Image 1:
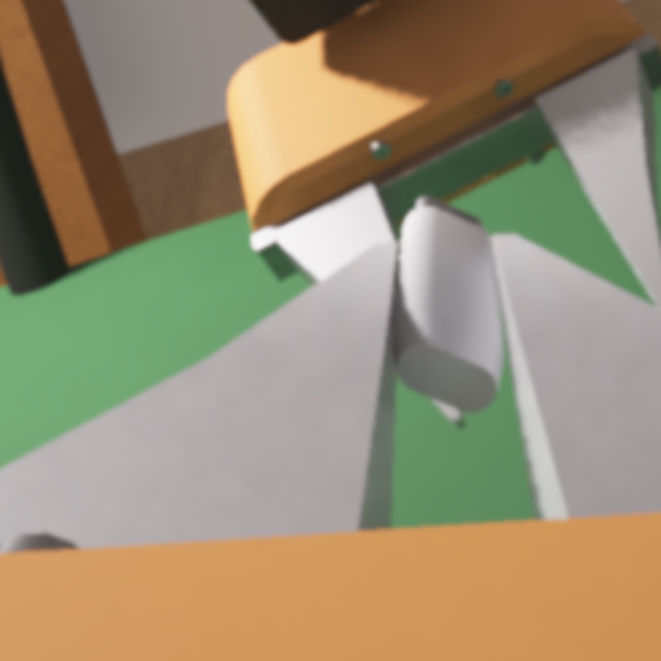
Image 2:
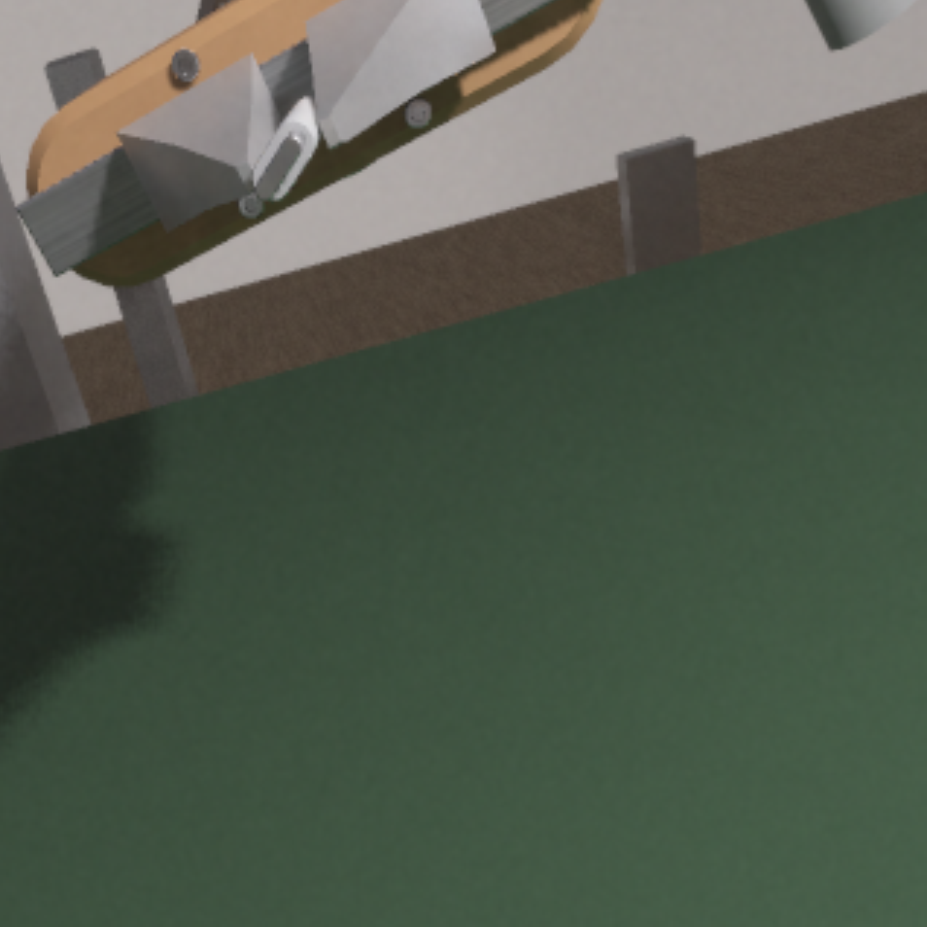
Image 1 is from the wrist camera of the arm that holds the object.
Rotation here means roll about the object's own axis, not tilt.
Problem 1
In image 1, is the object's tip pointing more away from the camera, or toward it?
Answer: Away
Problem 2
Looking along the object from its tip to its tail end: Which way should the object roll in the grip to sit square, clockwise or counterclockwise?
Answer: Clockwise
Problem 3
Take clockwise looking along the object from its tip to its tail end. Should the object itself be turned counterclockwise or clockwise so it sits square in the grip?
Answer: Clockwise
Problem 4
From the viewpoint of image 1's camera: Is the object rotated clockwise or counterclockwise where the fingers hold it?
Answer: Clockwise
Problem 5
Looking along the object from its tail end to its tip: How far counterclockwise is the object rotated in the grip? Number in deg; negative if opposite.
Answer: -28
